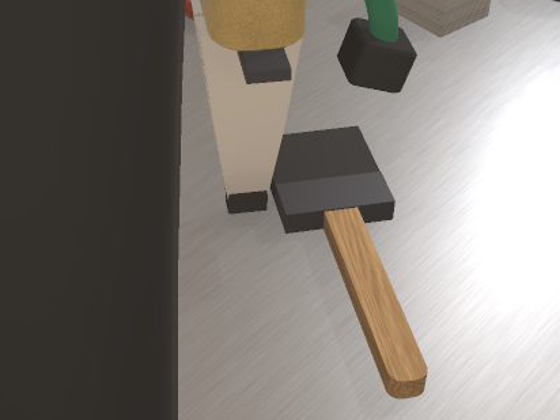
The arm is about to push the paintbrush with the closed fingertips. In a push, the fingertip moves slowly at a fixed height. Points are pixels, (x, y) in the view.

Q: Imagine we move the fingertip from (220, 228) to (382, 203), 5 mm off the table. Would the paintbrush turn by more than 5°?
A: Yes.
